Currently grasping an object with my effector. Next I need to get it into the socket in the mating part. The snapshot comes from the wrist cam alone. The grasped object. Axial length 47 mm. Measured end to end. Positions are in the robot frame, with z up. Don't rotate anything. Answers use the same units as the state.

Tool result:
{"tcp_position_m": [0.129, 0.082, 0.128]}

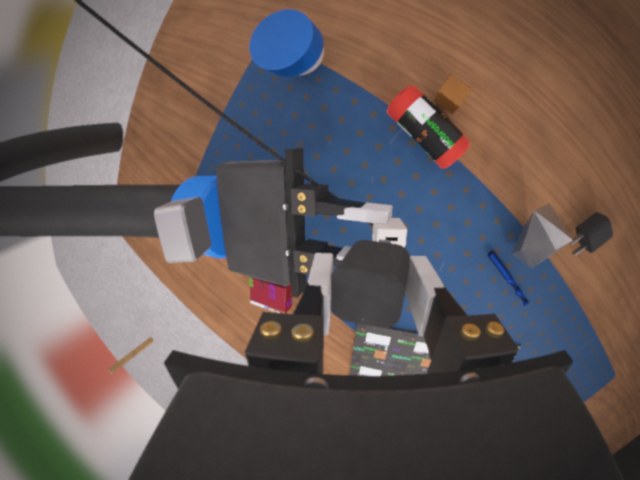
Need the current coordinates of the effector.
[0.129, 0.082, 0.128]

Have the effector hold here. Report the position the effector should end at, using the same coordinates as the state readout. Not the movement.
[0.129, 0.082, 0.128]
